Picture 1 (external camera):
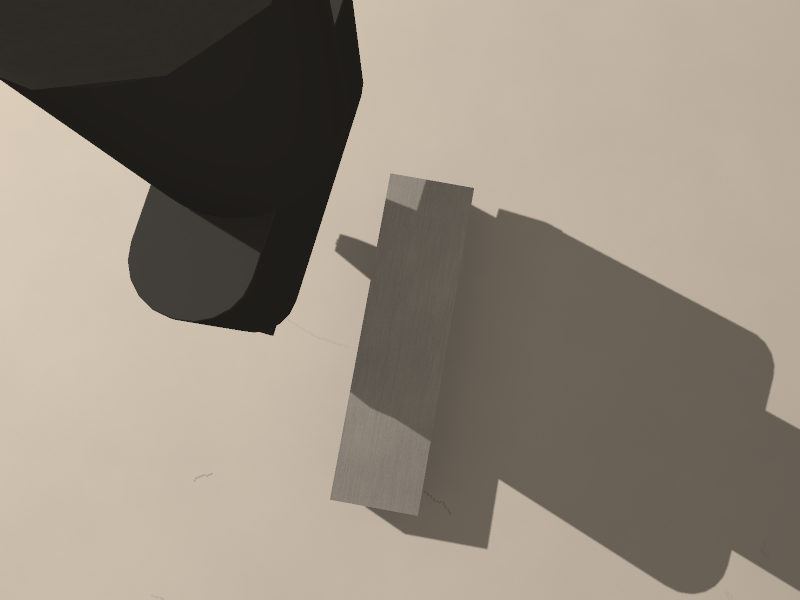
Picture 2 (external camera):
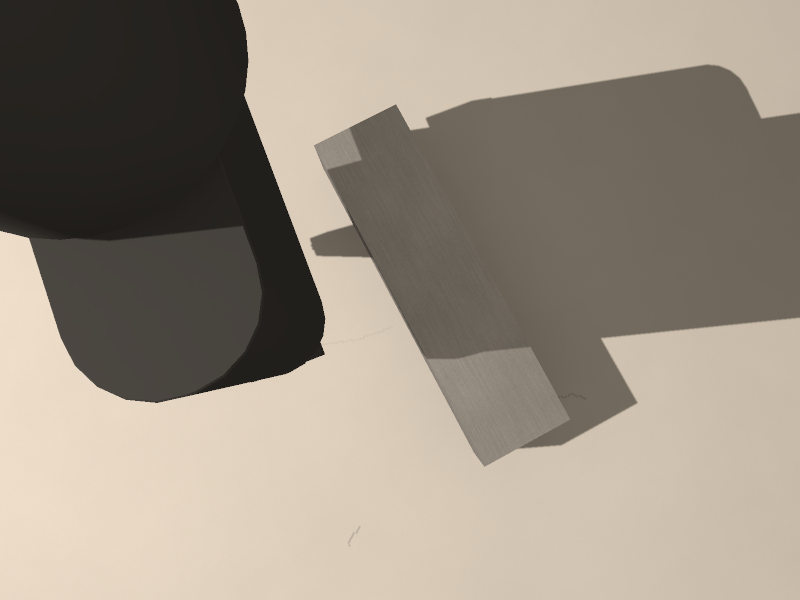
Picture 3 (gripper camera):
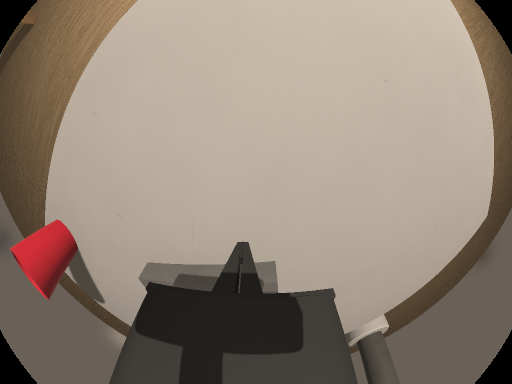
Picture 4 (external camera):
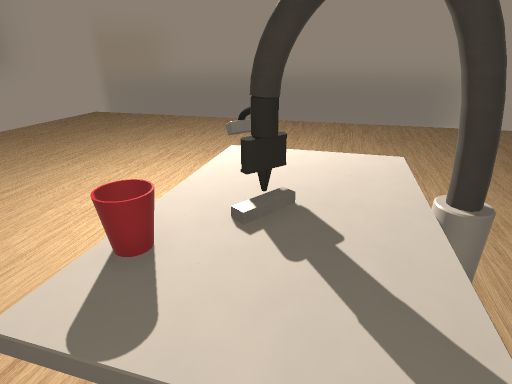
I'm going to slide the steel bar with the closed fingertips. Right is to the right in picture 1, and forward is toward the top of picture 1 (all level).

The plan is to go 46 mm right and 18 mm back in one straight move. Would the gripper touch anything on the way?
Yes.
